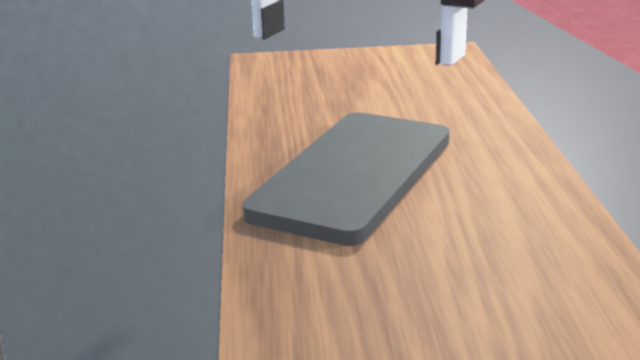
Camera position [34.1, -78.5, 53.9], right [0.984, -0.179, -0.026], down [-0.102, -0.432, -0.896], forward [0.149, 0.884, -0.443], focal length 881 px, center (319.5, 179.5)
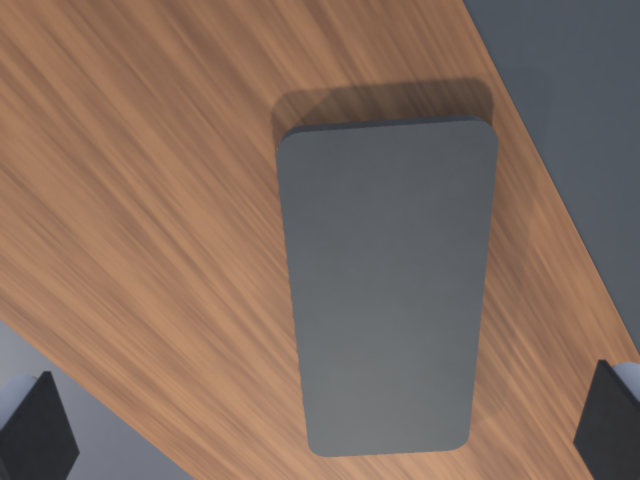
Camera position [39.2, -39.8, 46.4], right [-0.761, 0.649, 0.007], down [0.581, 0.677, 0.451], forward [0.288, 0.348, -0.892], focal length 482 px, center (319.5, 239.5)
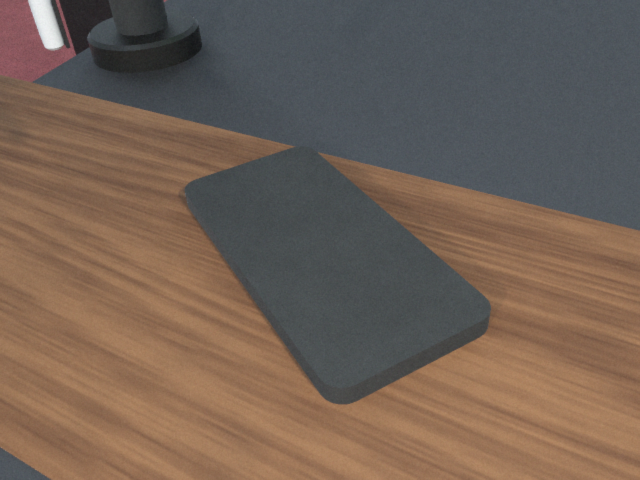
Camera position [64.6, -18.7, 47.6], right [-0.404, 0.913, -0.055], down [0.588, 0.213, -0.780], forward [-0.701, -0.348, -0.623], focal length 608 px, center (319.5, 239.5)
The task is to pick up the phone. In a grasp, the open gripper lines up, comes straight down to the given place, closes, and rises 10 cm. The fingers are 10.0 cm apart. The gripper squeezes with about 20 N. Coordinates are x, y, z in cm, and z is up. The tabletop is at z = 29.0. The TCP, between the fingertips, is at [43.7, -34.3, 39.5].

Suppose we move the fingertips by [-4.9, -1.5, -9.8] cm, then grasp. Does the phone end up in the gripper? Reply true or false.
false
